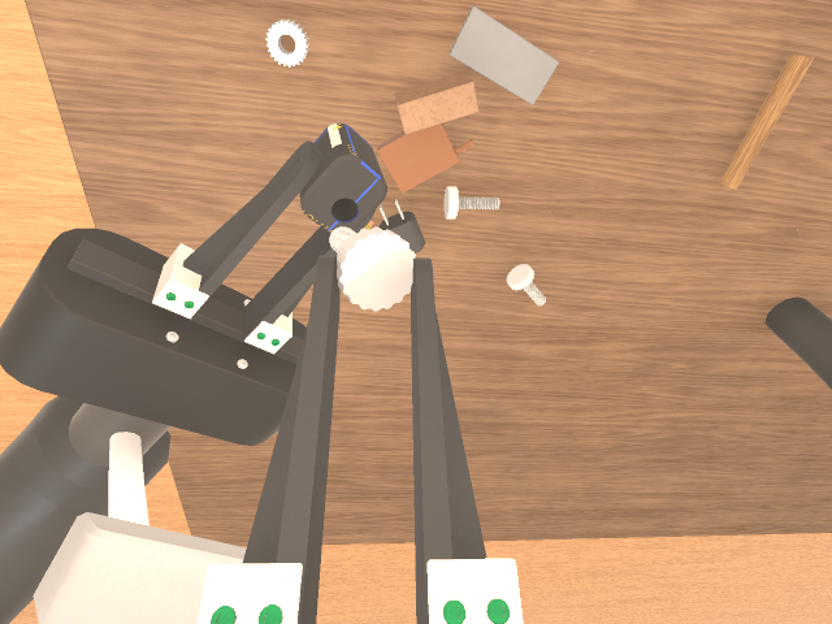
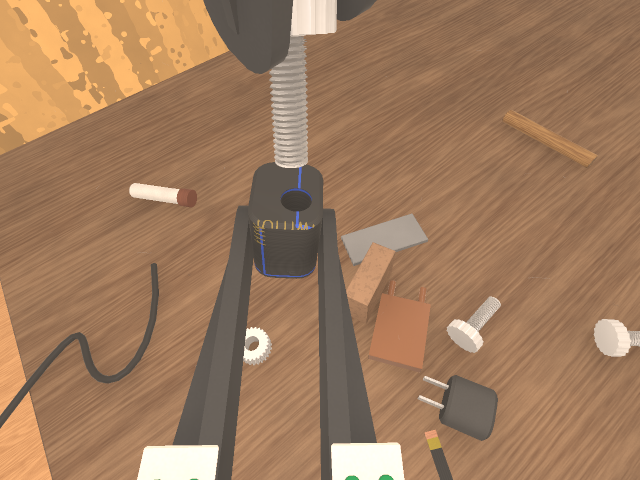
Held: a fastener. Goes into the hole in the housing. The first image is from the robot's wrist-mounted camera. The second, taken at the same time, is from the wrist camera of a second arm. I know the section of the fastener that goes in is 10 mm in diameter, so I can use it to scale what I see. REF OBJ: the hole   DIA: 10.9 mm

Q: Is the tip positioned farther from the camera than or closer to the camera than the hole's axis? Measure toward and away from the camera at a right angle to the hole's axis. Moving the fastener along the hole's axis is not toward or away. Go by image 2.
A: closer

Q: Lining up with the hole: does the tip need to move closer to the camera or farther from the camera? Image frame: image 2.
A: farther

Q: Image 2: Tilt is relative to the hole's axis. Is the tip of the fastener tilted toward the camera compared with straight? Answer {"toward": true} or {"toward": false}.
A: {"toward": true}

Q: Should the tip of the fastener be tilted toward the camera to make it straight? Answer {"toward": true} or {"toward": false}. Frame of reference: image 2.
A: {"toward": false}

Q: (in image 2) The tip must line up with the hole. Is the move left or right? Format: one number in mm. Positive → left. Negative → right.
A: -1.9

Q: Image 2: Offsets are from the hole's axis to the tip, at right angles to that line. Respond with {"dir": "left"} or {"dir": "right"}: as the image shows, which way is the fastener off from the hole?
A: {"dir": "left"}

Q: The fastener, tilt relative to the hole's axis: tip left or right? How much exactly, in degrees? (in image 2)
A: right, 3°
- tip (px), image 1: (342, 239)
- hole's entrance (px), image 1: (345, 210)
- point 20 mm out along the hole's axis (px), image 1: (351, 238)
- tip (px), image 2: (291, 162)
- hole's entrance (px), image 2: (296, 199)
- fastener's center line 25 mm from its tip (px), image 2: (287, 68)
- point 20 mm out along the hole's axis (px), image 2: (298, 153)
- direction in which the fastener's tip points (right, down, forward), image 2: [-0.01, 0.83, 0.56]
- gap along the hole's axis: 19.1 mm
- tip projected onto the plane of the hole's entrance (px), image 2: (290, 205)
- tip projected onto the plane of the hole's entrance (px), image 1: (337, 213)

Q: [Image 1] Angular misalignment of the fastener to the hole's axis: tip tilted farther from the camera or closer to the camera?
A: farther

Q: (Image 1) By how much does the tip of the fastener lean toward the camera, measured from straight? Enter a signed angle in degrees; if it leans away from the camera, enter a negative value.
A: -16°
